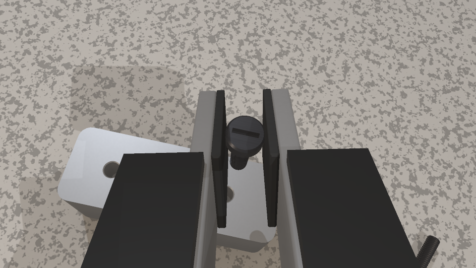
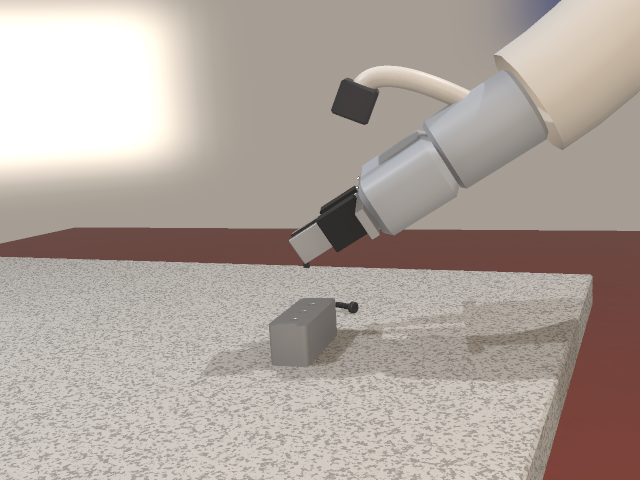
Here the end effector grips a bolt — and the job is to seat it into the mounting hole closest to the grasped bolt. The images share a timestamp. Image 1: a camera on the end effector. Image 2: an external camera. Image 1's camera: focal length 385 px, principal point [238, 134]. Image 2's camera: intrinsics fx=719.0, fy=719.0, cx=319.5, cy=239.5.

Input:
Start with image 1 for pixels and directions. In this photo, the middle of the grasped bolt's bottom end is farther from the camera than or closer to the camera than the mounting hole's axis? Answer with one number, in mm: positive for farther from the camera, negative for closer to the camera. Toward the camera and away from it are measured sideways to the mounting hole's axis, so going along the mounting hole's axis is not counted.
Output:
3
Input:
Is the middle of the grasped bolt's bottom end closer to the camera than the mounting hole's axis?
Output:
no
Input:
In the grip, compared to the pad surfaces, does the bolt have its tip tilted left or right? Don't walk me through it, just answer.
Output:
left
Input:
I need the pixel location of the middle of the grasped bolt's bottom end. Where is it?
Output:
[238, 162]
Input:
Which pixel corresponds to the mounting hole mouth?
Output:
[225, 194]
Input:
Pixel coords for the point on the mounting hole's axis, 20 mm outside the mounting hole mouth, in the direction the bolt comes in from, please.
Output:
[229, 176]
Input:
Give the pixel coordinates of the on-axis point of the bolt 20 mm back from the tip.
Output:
[245, 133]
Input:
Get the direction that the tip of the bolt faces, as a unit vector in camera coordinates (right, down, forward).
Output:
[-0.08, 0.40, 0.91]
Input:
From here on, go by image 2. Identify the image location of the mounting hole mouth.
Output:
[311, 304]
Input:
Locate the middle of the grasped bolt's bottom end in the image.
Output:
[306, 267]
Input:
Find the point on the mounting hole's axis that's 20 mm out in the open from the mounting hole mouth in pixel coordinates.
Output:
[309, 277]
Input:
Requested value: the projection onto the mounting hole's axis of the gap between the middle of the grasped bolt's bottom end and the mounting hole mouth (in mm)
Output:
27 mm
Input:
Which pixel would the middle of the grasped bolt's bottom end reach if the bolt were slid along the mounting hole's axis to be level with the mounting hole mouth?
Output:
[308, 303]
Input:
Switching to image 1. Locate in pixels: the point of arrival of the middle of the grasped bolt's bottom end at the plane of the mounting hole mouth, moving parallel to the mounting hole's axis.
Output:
[231, 188]
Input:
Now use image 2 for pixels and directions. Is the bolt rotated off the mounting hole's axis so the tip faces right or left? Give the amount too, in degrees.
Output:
Unclear from this view: probably between 24.0° left and 8.0° right. I'd look again from closer, or from another side.
